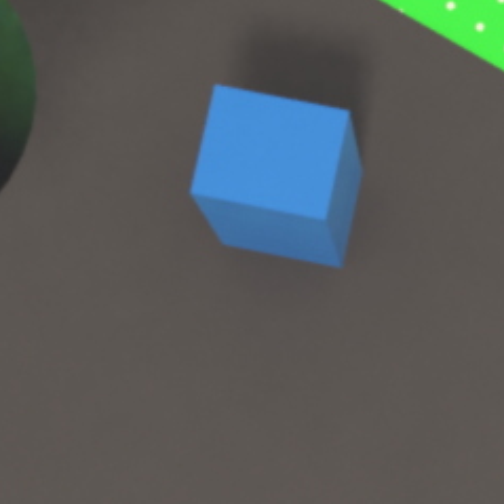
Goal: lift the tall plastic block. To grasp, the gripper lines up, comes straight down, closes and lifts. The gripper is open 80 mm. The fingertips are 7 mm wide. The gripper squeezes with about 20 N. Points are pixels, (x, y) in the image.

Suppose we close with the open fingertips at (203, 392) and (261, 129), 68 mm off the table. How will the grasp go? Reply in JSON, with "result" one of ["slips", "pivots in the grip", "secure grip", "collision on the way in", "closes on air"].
{"result": "collision on the way in"}
